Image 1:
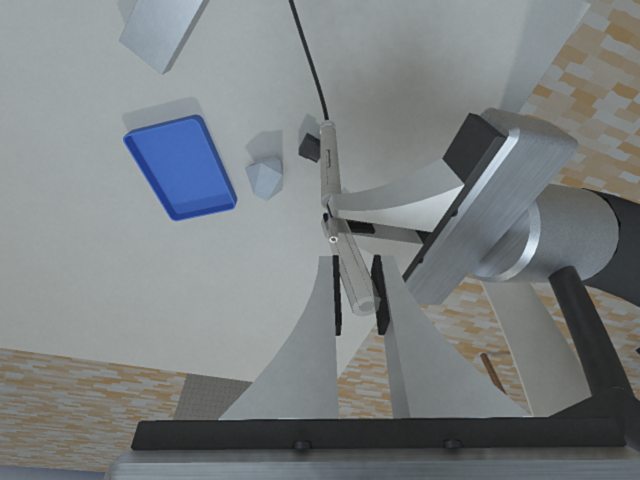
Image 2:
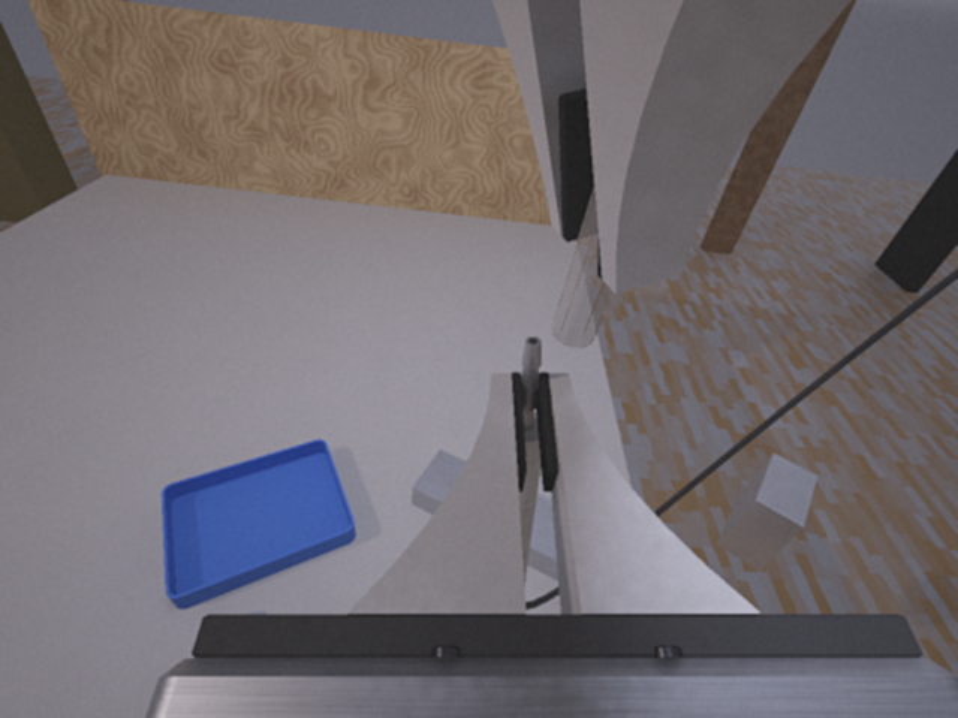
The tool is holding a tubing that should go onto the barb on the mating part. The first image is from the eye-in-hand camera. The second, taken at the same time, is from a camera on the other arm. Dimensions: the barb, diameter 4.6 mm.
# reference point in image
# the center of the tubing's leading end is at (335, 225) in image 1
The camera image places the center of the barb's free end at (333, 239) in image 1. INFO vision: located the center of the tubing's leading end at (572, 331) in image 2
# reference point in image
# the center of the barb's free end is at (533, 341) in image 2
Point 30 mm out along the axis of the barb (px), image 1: (336, 294)
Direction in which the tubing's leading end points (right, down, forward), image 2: [-0.10, 0.63, 0.77]
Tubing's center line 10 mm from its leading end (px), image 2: (584, 298)

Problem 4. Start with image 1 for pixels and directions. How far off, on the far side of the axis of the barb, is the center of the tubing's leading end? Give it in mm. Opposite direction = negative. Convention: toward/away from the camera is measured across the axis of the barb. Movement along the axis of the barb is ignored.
-8.8

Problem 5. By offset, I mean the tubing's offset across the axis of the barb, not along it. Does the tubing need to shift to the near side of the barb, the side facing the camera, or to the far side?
far
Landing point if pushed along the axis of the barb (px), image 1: (335, 224)

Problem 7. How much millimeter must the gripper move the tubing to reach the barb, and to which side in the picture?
1.1 mm to the left
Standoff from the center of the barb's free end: 1.1 mm

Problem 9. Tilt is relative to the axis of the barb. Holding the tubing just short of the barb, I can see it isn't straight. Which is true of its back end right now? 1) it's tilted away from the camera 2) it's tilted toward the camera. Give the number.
2

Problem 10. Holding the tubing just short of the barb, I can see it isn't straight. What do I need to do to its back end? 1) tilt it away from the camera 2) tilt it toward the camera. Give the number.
1

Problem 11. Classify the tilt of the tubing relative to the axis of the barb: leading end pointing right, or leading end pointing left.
Left

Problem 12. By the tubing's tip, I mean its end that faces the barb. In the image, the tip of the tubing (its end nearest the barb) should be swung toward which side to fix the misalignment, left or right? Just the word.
right
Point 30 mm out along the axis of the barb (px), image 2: (546, 209)
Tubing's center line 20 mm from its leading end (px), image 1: (347, 257)
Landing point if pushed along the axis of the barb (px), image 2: (572, 335)
